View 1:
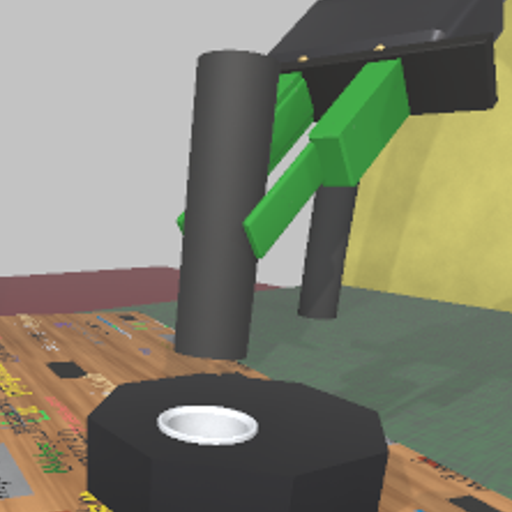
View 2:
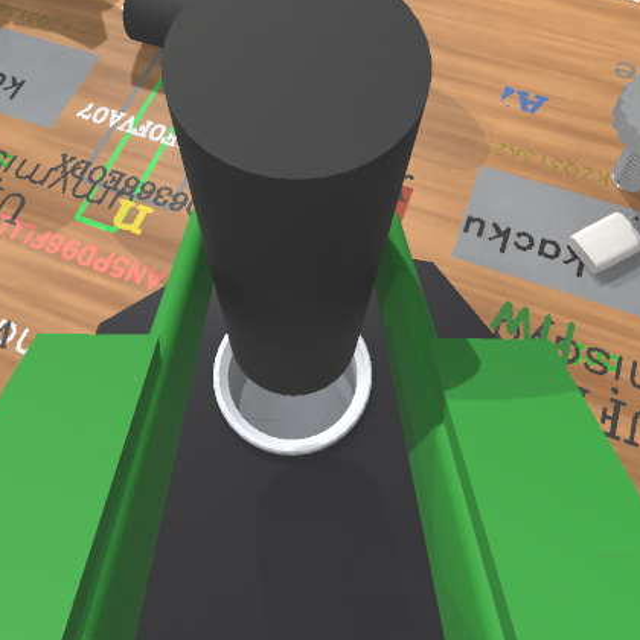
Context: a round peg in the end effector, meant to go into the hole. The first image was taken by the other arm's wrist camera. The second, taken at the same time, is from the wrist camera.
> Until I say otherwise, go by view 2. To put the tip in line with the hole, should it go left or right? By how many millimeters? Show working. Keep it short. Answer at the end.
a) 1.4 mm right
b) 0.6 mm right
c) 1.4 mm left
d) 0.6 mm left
Tip at (293, 330), hole at (292, 371)
Gap along the axis ≈ 26.6 mm
Pushed straight in, it lands at (297, 371)
Its miss has a component of 5.7 px right
Scale that way ≈ 4.07 px/mm
Offset = 5.7 / 4.07 = 1.4 mm
Answer: c
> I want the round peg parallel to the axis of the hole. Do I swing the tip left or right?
Right
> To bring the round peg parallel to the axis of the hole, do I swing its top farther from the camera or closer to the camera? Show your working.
If it were straight, the round peg would be seen about 22° from end-on
It's seen about 16° from end-on
Its top leans 22 - 16 = 6° closer to the camera, so its tip points farther from the camera
Answer: Farther
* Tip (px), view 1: (210, 353)
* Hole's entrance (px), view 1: (207, 420)
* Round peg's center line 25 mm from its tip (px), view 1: (216, 285)
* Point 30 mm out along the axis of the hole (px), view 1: (213, 345)
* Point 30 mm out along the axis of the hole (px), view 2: (286, 324)
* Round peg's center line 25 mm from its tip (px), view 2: (293, 292)
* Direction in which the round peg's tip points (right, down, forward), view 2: [0.00, 0.45, 0.89]
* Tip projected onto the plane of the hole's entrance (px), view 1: (205, 419)
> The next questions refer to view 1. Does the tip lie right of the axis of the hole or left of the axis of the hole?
Left
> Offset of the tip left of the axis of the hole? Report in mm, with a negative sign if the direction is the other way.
1.1
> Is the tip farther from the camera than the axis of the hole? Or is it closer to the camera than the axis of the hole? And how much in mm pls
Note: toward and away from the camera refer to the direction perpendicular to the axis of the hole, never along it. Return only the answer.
0.9 mm farther
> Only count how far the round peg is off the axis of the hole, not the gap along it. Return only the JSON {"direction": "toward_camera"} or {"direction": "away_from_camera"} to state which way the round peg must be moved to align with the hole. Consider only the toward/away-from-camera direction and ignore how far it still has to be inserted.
{"direction": "toward_camera"}
